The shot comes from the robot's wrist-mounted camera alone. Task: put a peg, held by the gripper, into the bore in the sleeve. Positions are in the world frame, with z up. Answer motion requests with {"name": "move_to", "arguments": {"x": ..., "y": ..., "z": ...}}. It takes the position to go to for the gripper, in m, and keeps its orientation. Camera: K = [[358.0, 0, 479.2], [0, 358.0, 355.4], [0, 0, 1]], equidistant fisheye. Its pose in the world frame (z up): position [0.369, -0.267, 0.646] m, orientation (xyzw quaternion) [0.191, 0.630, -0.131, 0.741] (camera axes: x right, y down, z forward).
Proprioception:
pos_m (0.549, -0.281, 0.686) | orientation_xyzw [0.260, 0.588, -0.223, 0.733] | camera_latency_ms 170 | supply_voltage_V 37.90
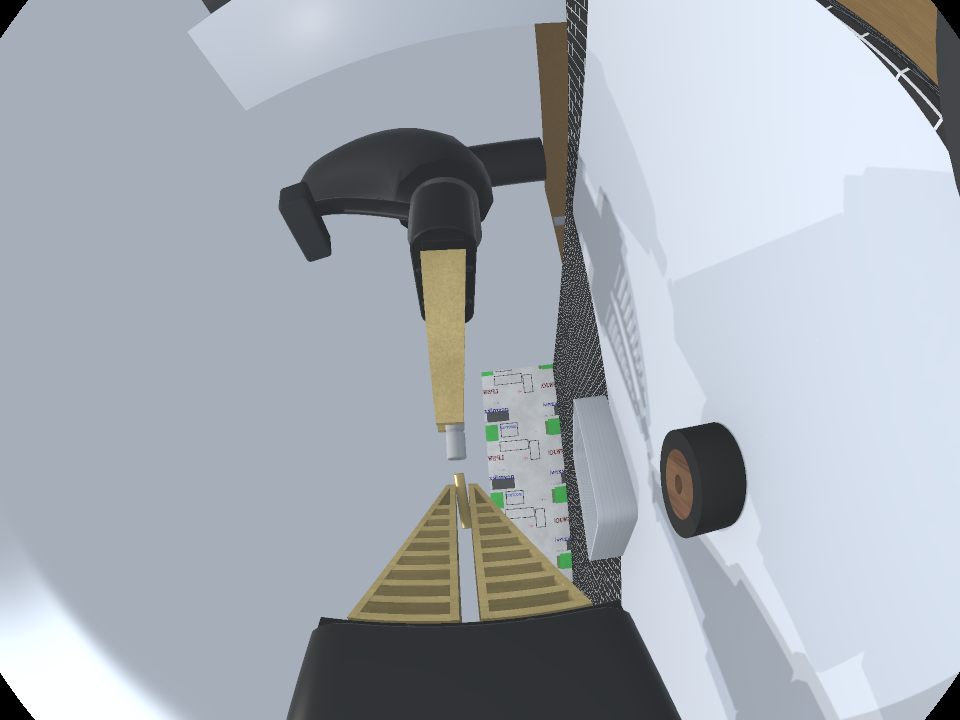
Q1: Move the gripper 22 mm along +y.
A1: {"name": "move_to", "arguments": {"x": 0.549, "y": -0.259, "z": 0.686}}
